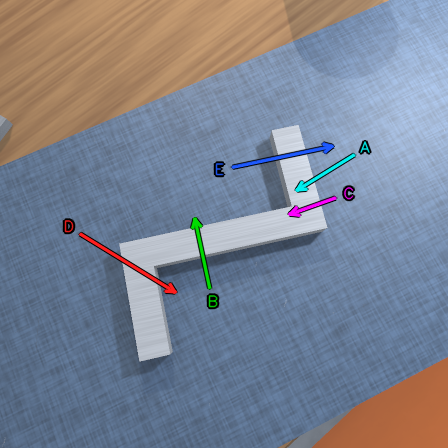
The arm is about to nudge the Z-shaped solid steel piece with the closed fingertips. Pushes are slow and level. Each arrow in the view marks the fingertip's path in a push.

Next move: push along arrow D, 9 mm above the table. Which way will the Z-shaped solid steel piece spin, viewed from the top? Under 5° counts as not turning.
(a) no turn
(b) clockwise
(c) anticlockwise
c
